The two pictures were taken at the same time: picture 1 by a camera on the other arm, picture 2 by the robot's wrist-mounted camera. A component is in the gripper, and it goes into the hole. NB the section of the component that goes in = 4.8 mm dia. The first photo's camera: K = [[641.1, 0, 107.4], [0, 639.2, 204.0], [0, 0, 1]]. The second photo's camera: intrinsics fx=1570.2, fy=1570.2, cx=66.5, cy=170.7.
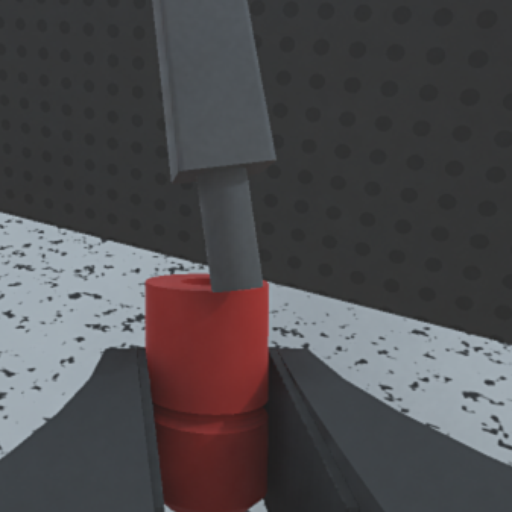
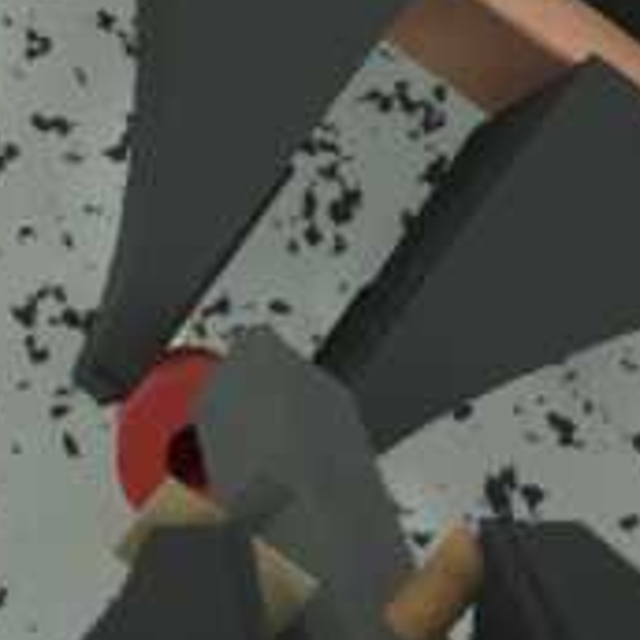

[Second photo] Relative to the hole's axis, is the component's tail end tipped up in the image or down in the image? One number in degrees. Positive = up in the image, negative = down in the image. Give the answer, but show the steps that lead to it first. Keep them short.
Leading end at [256, 353]
30 mm back along its center line: [301, 501]
If it were straight, that would be at [300, 408]
The difference has a component of 94.0 px down in the image
At about 16.88 px/mm, that's 94.0 / 16.88 = 5.6 mm
Its tail end leans asin(5.6 / 30) = 11° that way, so its leading end points up in the image
So: -11
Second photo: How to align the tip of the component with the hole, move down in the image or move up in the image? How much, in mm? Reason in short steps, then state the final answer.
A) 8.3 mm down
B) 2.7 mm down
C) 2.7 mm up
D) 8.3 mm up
Leading end at [256, 353], hole at [200, 458]
Gap along the axis ≈ 0.6 mm
Pushed straight in, it lands at [255, 352]
Its miss has a component of 105.6 px up in the image
Scale that way ≈ 12.72 px/mm
Offset = 105.6 / 12.72 = 8.3 mm
So: A
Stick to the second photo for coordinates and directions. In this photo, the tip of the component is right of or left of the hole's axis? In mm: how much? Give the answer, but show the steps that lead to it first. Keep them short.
Leading end at [256, 353], hole at [200, 458]
Gap along the axis ≈ 0.6 mm
Pushed straight in, it lands at [255, 352]
Its miss has a component of 55.7 px right
Scale that way ≈ 12.75 px/mm
Offset = 55.7 / 12.75 = 4.4 mm
So: Right, 4.4 mm
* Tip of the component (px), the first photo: [237, 289]
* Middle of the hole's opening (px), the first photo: [206, 281]
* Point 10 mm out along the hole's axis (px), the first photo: [206, 190]
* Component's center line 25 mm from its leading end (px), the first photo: [202, 37]
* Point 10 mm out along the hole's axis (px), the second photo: [207, 482]
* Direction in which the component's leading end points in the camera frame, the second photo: [0.03, -0.18, 0.98]
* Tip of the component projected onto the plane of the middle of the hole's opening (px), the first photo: [237, 295]
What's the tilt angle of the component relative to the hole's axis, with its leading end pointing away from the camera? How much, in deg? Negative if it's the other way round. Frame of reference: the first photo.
-7
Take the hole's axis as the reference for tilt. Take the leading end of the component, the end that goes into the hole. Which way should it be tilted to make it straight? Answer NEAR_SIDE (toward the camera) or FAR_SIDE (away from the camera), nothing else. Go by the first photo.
FAR_SIDE
